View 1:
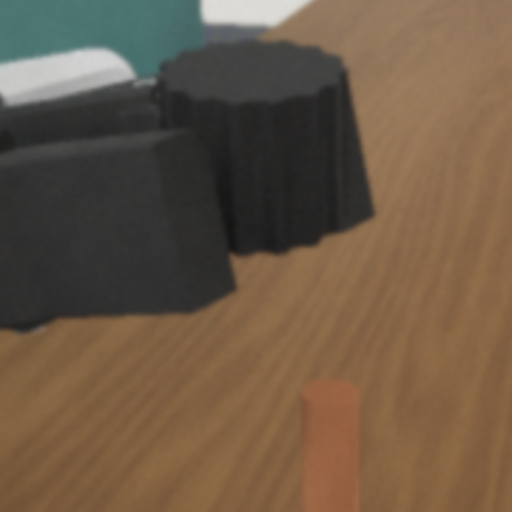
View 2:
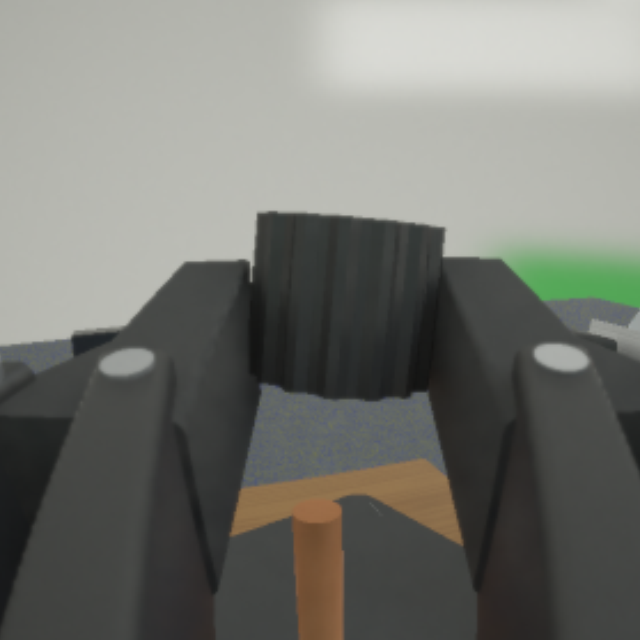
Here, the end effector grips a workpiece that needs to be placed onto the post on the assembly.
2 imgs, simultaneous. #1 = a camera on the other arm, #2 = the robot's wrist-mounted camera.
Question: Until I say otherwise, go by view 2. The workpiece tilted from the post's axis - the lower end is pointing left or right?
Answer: left
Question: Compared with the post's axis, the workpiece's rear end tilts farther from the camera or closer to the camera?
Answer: farther
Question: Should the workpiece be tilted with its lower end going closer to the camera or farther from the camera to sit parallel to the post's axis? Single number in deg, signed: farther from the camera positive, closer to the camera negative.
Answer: 3
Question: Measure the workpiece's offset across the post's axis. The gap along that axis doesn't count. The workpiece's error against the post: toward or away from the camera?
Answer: Toward
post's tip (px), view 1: (329, 392)
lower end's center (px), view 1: (257, 215)
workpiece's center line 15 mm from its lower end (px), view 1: (253, 112)
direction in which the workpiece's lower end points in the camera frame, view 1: [0.00, 0.89, 0.46]
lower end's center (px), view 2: (338, 375)
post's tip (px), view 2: (316, 510)
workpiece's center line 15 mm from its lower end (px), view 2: (348, 264)
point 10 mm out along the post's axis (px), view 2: (315, 456)
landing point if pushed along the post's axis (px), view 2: (340, 540)
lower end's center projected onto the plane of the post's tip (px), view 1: (261, 386)
